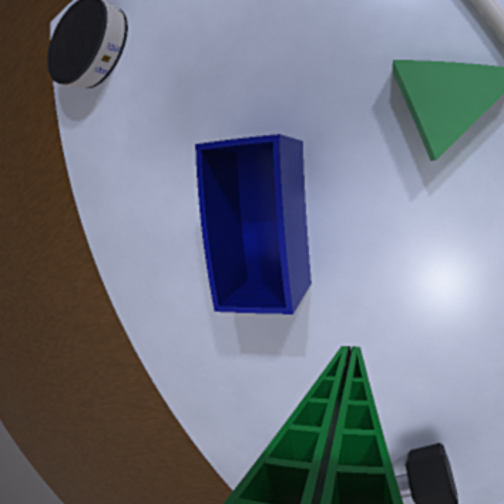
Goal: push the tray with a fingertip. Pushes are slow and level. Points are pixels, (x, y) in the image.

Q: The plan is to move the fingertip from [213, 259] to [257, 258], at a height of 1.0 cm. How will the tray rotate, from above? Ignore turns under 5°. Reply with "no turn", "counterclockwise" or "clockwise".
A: counterclockwise
